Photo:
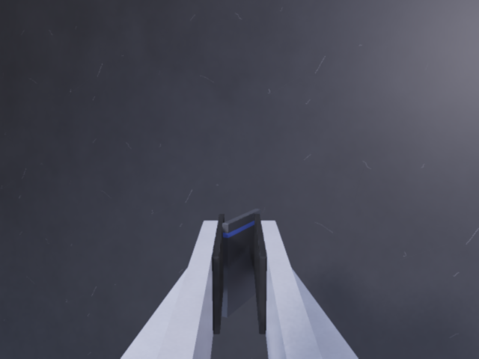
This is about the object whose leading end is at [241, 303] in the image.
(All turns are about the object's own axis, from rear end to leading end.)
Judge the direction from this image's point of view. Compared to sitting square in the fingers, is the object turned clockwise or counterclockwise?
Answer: clockwise

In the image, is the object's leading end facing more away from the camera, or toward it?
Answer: away

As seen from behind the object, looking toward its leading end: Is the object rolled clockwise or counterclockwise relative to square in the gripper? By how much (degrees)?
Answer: clockwise, 28.2°

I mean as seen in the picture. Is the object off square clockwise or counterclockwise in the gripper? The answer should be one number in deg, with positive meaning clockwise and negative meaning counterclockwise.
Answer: 28.2
